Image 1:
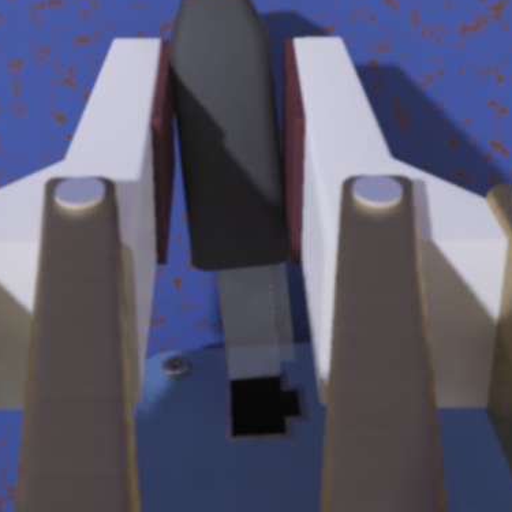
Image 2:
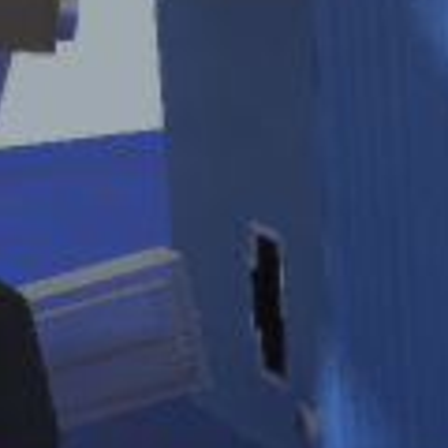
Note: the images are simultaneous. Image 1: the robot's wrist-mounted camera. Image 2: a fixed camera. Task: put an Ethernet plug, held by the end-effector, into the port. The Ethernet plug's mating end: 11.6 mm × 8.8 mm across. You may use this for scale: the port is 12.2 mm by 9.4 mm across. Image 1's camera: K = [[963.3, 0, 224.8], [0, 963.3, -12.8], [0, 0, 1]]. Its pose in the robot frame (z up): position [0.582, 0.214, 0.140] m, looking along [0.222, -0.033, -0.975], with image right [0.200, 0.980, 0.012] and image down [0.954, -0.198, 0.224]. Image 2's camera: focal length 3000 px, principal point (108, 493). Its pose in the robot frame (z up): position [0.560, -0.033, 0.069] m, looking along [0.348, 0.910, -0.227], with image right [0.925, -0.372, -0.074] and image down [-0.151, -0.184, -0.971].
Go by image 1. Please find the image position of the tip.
(254, 358)

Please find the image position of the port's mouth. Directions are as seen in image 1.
(257, 405)

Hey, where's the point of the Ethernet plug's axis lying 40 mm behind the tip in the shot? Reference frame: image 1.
(222, 65)

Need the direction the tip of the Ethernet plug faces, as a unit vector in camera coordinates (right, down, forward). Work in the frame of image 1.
[0.11, 0.99, 0.07]

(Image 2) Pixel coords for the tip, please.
(189, 314)

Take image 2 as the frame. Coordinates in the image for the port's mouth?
(271, 305)

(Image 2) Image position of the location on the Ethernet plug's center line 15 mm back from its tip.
(27, 361)

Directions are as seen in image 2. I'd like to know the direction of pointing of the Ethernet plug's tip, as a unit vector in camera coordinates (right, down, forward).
[0.93, -0.29, 0.22]

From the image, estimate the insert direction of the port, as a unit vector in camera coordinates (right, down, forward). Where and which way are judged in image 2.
[0.97, -0.12, 0.21]

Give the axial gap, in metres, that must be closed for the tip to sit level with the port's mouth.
0.0074 m

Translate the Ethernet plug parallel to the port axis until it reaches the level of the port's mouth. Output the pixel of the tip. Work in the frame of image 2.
(271, 304)

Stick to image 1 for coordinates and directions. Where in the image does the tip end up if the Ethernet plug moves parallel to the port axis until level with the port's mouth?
(256, 405)

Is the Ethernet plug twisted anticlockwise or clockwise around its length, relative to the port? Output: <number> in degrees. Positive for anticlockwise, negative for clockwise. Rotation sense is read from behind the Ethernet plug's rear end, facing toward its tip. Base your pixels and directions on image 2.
-1

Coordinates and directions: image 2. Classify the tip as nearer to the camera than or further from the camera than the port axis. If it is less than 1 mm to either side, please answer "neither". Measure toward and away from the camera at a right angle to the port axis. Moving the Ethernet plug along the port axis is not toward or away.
neither

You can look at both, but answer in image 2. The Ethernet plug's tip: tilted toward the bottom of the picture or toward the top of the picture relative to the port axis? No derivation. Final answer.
up

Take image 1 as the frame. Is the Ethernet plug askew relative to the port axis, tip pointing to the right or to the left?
right

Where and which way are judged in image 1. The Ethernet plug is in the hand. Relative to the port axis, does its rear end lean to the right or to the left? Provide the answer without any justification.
left
